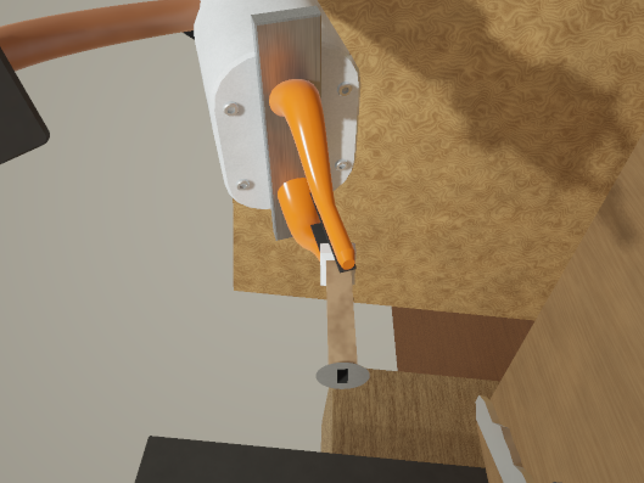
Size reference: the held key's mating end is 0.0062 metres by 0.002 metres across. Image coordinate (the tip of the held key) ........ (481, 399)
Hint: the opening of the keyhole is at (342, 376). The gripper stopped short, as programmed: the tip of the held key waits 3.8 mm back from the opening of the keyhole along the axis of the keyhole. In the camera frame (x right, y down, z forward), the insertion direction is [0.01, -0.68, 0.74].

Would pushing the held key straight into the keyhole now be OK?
No. Tilt the held key's back end 5° to the left and 25° away from the viewer, pivoting on its leading end. Turn it 19° anticlockwise, as seen from its back end. Move the held key 29.7 mm to the left and 9.0 mm toward the viewer. Then guide it straight in.
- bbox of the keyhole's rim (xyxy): [337, 368, 348, 383]
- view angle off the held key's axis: 42°
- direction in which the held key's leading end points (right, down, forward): [0.00, -0.30, 0.96]
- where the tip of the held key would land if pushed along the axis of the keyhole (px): (477, 383)
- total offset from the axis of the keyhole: 31.1 mm
